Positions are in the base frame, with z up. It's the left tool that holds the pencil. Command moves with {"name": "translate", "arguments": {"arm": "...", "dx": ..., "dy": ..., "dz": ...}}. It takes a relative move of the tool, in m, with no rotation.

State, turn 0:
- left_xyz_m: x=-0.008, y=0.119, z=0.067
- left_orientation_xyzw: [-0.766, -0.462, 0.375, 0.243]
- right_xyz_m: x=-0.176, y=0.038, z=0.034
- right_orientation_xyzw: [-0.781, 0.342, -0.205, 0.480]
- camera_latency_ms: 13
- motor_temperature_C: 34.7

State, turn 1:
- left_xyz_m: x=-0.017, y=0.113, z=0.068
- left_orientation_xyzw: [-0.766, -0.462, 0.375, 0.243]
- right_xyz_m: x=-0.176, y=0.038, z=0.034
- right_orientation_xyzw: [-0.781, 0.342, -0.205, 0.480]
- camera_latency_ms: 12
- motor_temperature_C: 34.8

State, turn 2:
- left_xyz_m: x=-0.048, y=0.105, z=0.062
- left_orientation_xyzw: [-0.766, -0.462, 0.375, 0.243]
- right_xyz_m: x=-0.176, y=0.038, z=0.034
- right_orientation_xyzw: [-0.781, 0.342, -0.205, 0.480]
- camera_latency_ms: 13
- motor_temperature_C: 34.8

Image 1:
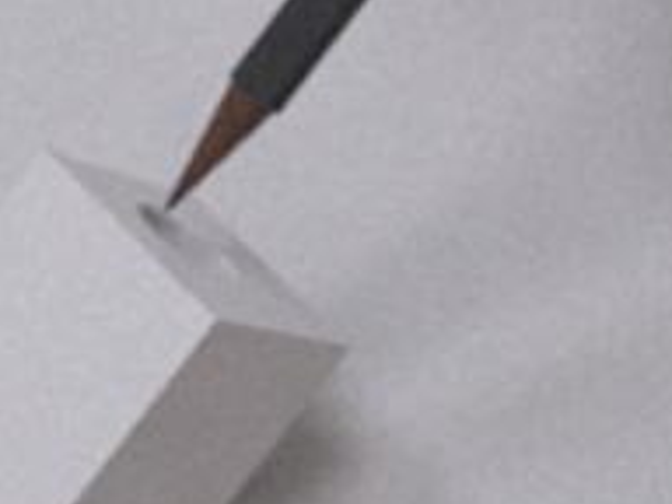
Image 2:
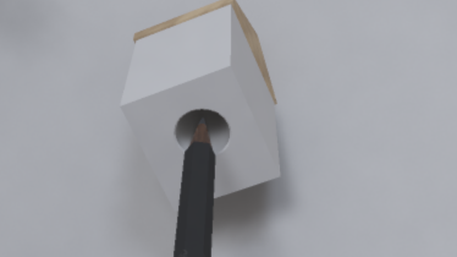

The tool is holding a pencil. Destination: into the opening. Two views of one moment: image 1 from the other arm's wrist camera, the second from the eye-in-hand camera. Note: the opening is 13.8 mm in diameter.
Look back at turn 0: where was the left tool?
x=-0.008, y=0.119, z=0.067
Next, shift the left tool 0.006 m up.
{"name": "translate", "arguments": {"arm": "left", "dx": 0.000, "dy": 0.000, "dz": 0.006}}
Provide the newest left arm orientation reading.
[-0.766, -0.462, 0.375, 0.243]
